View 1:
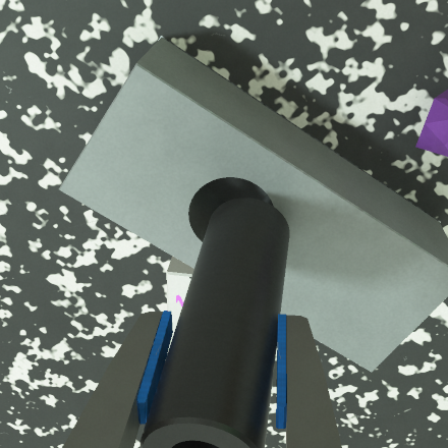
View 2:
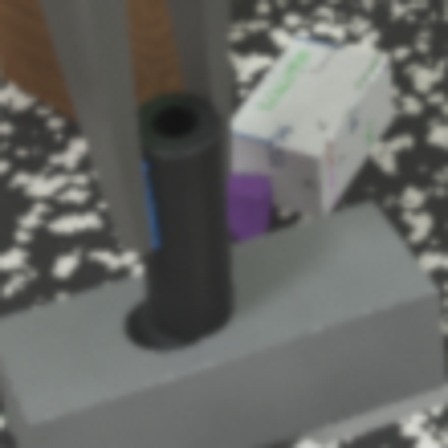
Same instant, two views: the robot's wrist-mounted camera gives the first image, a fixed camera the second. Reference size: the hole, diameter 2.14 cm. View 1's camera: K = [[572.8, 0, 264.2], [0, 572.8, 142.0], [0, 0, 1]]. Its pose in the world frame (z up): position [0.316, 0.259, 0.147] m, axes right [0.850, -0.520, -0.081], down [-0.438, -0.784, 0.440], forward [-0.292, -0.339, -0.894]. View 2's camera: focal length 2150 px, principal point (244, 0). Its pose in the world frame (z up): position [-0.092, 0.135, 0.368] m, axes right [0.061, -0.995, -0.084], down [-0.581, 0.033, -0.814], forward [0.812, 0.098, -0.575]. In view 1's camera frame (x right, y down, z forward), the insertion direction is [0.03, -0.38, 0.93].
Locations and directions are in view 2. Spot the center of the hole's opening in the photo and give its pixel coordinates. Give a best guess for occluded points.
(170, 320)

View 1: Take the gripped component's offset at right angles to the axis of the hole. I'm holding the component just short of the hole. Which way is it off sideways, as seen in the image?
Right.

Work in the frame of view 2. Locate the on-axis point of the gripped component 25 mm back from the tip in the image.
(184, 229)

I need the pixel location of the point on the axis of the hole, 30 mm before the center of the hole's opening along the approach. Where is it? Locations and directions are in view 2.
(152, 214)

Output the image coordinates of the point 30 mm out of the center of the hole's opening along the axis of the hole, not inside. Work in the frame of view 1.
(218, 292)

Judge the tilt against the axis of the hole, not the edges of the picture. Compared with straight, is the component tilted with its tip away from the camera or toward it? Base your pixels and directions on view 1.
It's tilted with its tip toward the camera.

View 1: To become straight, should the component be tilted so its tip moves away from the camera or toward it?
It should be tilted so its tip moves away from the camera.

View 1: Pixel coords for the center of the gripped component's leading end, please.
(249, 231)

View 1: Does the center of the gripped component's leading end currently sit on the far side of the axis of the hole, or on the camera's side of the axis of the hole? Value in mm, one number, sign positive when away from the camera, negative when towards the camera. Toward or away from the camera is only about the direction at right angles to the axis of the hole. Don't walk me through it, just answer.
2.3

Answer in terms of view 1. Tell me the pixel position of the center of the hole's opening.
(231, 216)

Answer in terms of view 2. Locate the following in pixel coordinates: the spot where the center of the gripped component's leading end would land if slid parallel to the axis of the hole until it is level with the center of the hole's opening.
(191, 313)

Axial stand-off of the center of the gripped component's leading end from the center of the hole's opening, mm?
1.8 mm

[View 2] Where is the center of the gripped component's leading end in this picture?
(190, 307)

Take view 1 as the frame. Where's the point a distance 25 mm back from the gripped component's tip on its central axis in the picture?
(232, 307)

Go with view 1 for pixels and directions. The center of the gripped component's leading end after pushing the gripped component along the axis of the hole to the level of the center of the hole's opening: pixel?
(249, 227)

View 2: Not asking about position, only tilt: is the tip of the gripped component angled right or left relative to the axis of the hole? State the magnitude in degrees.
3° left

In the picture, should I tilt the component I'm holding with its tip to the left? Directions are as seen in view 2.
No
